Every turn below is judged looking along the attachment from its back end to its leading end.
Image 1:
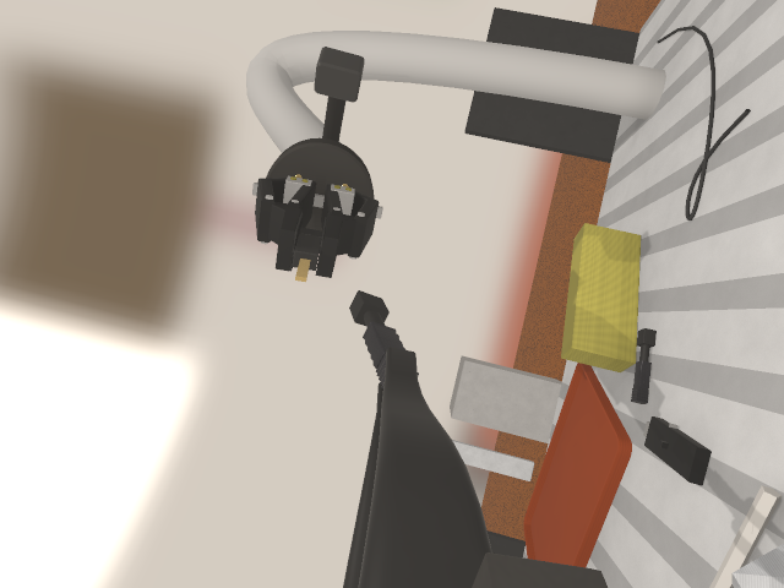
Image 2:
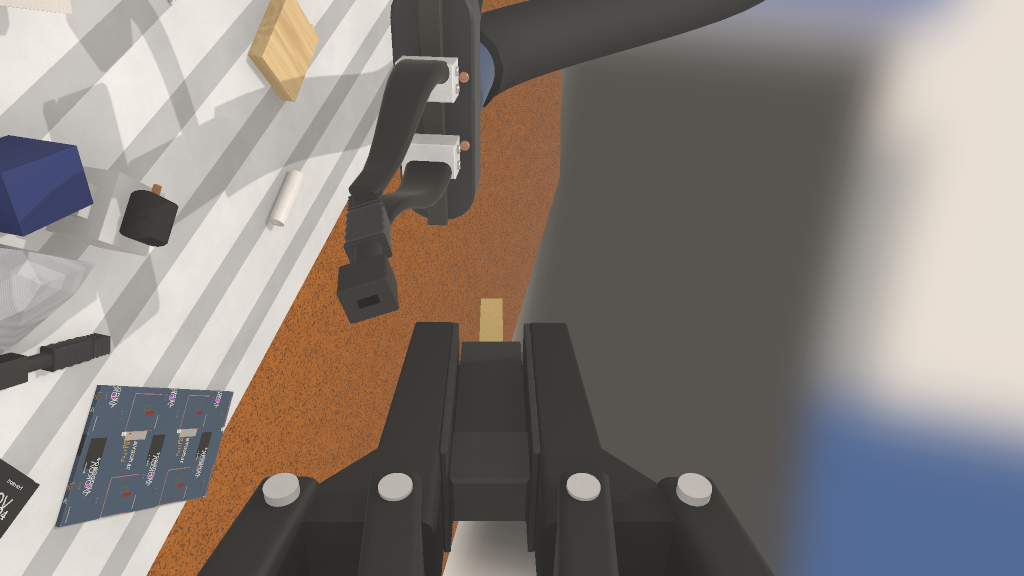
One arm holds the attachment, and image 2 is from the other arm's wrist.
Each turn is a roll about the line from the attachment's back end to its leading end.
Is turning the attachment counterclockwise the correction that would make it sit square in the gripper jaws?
yes
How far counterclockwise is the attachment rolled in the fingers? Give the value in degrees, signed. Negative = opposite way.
-15
